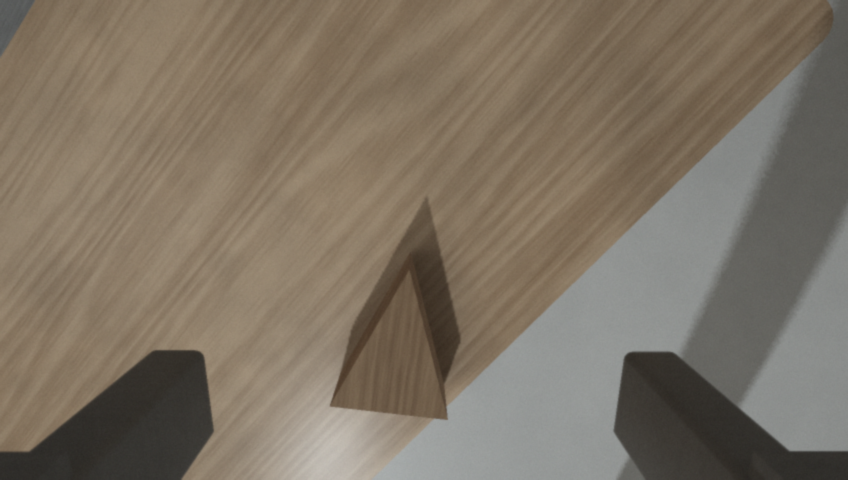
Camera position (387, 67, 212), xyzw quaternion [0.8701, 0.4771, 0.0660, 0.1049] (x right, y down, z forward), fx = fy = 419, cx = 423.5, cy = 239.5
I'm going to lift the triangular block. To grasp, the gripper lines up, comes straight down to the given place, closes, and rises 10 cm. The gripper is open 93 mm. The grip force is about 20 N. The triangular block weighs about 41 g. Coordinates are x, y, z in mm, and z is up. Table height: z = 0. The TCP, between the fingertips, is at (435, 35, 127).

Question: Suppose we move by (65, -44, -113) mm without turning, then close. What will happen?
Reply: It's held firmly, and lifts cleanly.

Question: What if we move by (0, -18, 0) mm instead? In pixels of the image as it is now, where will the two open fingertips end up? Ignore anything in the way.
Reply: (153, 427) and (549, 427)

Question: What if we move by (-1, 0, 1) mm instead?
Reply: (207, 389) and (615, 390)
